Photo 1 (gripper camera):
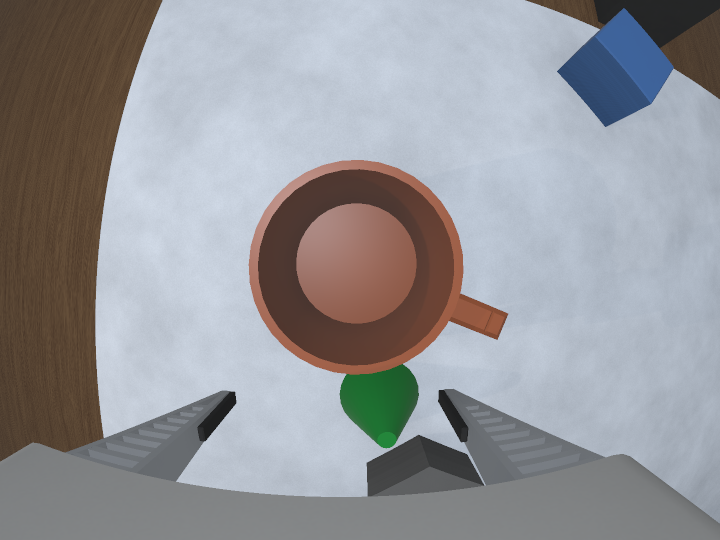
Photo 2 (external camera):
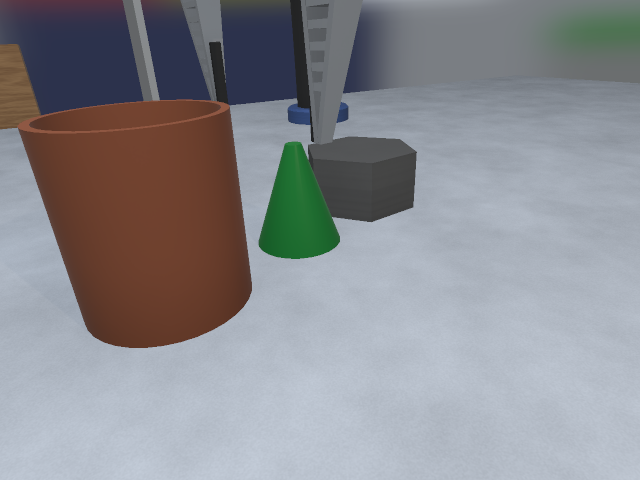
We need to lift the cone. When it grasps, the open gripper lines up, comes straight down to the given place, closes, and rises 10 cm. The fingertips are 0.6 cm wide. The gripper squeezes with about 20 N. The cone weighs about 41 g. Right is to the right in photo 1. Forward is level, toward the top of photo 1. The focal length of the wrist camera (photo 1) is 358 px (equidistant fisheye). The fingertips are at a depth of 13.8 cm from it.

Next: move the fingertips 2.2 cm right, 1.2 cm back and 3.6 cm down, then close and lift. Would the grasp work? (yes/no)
no
